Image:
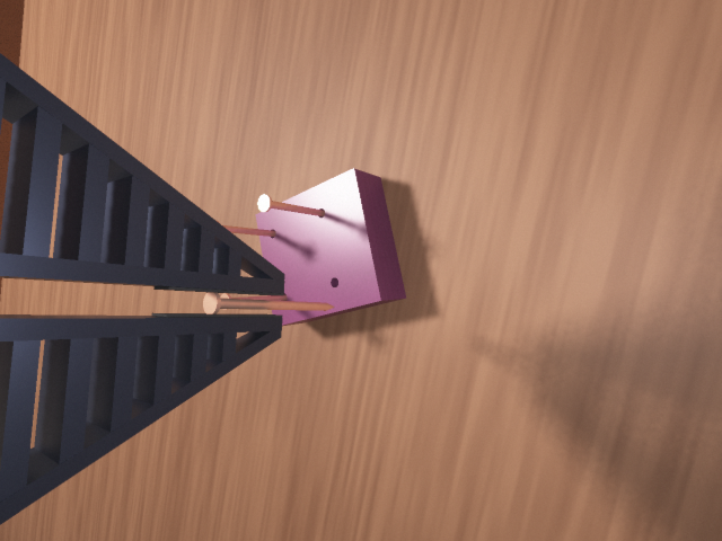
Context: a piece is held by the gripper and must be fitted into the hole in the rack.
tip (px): (334,306)
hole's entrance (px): (334,282)
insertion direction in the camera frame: [0.56, 0.00, 0.83]
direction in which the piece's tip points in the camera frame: [0.60, 0.09, 0.80]
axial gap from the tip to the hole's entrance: 19 mm
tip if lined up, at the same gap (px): (297,283)
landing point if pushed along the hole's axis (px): (369,303)
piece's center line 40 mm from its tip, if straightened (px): (220,318)

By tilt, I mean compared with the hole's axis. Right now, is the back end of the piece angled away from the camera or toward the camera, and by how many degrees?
Away from the camera, 2 degrees

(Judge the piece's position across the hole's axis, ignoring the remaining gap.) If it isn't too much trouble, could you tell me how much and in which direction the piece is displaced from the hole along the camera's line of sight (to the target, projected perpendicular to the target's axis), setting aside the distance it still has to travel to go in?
15 mm toward the camera

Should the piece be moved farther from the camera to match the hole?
Yes
